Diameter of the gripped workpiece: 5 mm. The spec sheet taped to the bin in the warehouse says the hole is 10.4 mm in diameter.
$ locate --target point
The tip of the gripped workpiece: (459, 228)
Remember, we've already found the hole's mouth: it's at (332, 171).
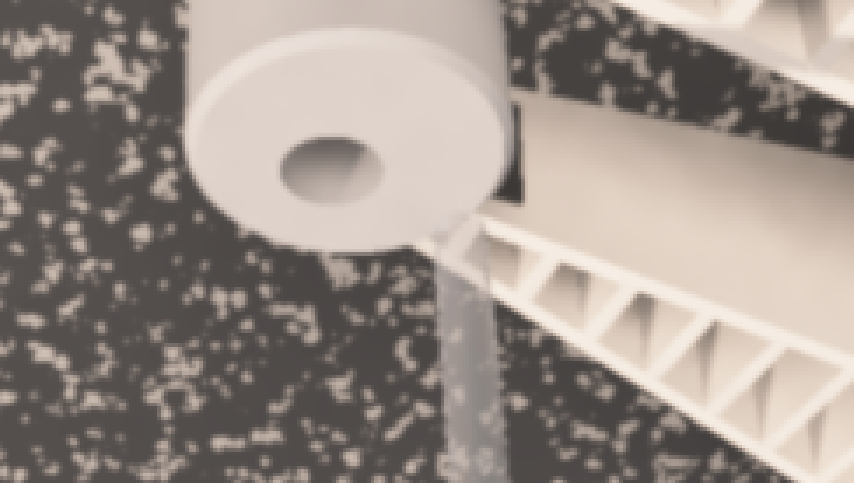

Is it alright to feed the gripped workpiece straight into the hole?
Not yet. Shift the gripped workpiece 1.2 cm left and 0.5 cm to the far side. Then slide it straight in.
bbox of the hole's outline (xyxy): [279, 135, 384, 205]
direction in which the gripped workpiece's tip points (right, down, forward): [-0.07, -0.86, 0.50]
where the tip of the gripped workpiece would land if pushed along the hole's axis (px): (451, 133)
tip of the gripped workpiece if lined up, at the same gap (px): (334, 265)
